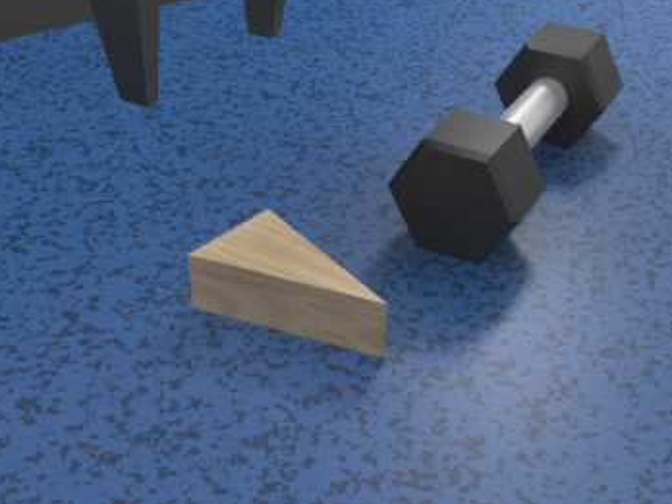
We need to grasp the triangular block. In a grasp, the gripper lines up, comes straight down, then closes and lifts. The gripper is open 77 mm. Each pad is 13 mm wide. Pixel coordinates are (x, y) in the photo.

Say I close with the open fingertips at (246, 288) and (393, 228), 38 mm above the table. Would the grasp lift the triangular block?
No
